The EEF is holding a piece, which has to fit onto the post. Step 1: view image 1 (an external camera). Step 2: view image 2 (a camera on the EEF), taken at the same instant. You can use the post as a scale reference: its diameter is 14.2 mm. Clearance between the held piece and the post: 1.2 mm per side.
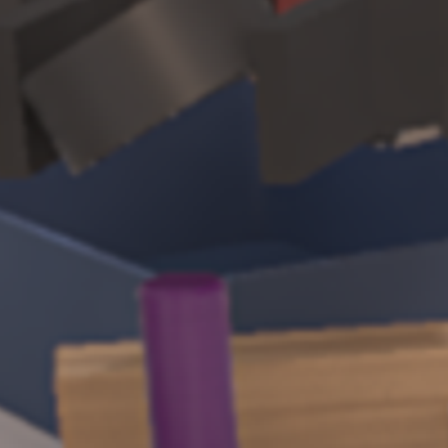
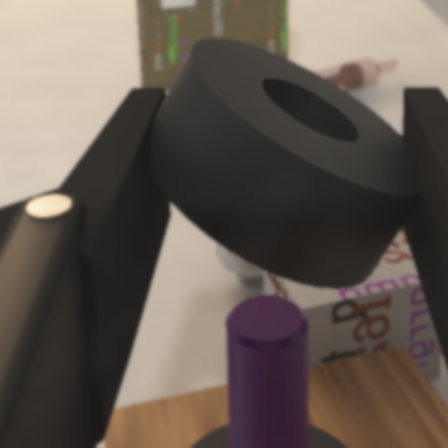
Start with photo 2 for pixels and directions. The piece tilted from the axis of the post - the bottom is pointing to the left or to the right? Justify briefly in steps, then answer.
Bottom at (260, 195)
10 mm back along its center line: (291, 142)
If it were straight, that would be at (259, 135)
The difference has a component of 31.9 px to the right
At about 6.6 px/mm, that's 31.9 / 6.6 = 4.8 mm
Its rear end leans asin(4.8 / 10) = 29° that way, so its bottom points to the left
Final answer: Left

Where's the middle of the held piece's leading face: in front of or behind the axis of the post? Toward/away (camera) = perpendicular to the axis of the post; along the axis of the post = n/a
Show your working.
Photo 2: bottom at (260, 195), post at (266, 316)
Photo 1: bottom at (183, 109), post at (181, 280)
Let g be the gap along the axis, d the offset away from photo 2's camera, and s the offset to the right in photo 2
s ≈ -0.7 mm
In photo 2 it looks 17.4 mm out along the axis: 0.8 g + 0.6 d = 17.4
In photo 1 it looks 26.4 mm out along the axis: 0.98 g - 0.21 d + 0.07 s = 26.4
Solving: g = 25.8 mm, d = -5.4 mm
Final answer: In front

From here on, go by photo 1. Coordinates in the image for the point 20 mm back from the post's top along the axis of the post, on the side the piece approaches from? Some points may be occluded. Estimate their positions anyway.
(170, 153)

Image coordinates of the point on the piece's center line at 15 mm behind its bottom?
(131, 23)

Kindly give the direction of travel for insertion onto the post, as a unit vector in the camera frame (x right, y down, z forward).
[0.04, 0.91, 0.41]

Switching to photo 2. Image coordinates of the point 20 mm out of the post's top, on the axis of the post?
(264, 211)

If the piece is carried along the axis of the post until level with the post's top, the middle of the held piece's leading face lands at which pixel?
(262, 338)

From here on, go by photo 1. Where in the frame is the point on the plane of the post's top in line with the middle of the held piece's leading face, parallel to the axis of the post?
(196, 273)
